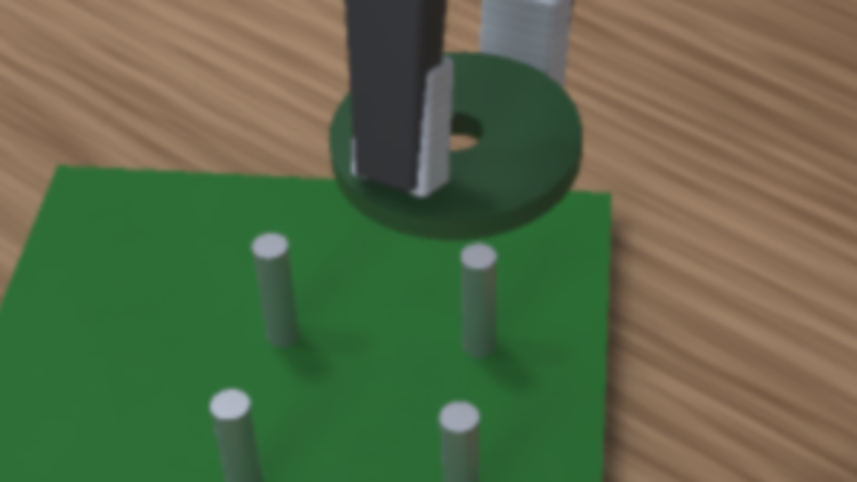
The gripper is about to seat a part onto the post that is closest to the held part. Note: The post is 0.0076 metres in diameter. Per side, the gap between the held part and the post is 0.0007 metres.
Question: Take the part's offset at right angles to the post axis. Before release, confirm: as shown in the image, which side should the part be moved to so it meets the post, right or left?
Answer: Left
